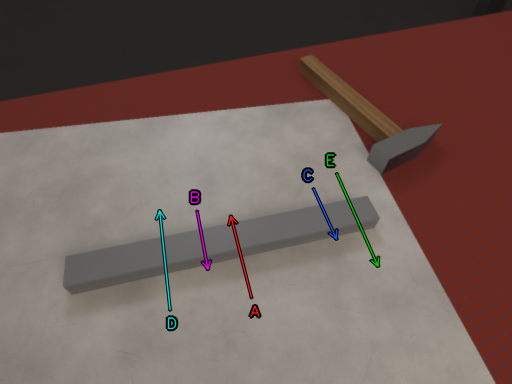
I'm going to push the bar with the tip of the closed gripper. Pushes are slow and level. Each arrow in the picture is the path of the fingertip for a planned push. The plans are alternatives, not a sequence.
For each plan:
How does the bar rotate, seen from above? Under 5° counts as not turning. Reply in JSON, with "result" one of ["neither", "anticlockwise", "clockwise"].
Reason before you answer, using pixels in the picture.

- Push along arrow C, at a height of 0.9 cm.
Center of mass: (231, 240)
Path: (313, 188) to (336, 238)
Looking along the push, its line passes 9.1 cm left of the center of mass.
Pushing on the left turns it clockwise.
Answer: {"result": "clockwise"}

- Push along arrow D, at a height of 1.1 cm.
Center of mass: (231, 240)
Path: (170, 310) to (159, 210)
Looking along the push, its line passes 5.8 cm left of the center of mass.
Pushing on the left turns it clockwise.
Answer: {"result": "clockwise"}
